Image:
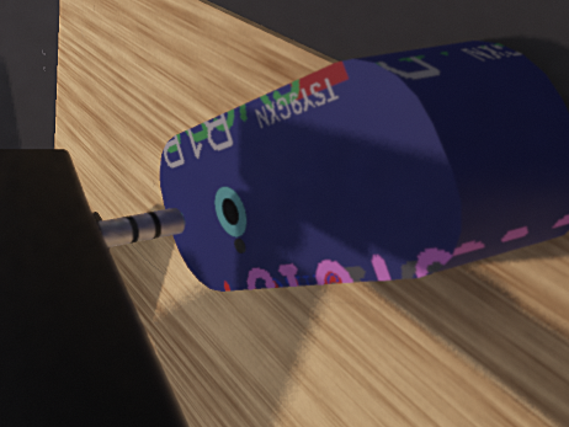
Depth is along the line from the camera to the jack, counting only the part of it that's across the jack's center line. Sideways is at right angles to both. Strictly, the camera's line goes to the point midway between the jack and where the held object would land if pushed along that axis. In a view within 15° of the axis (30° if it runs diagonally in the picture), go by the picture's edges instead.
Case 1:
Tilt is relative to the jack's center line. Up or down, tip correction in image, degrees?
Up 2°

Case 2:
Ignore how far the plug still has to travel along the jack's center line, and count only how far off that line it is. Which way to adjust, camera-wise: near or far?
Near.

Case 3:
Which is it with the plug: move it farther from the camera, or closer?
Move it closer to the camera, 0.6 mm.
